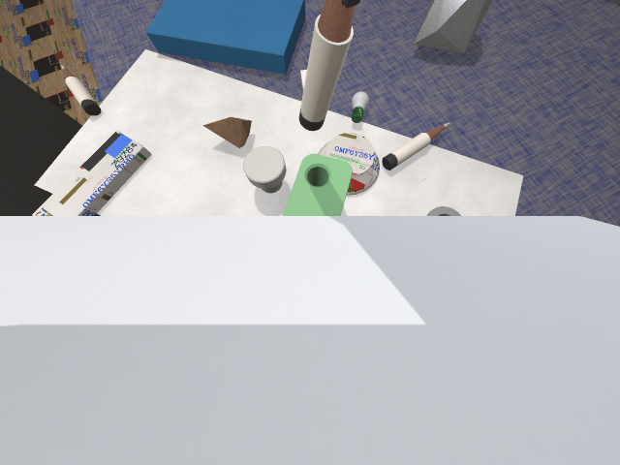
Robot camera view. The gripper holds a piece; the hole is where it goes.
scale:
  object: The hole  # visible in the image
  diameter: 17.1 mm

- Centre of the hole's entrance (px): (317,175)
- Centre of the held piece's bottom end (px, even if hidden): (311,120)
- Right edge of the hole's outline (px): (329,175)
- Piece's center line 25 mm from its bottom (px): (319,87)
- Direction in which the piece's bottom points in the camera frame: [-0.16, 0.18, 0.97]
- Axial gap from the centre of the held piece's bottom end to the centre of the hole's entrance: 3.8 cm
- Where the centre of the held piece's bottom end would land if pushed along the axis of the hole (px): (311,157)
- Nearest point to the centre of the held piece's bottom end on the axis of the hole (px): (318,142)

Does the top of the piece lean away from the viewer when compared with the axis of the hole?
No

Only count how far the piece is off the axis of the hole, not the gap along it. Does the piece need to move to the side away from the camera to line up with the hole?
No

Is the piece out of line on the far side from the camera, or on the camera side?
On the far side from the camera, 16 mm.

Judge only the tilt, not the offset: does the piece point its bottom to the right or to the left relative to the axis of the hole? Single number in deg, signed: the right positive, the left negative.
-11

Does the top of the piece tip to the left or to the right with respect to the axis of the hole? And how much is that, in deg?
Right, 11 degrees

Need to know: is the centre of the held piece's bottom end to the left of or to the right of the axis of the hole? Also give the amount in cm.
Left, 0.5 cm
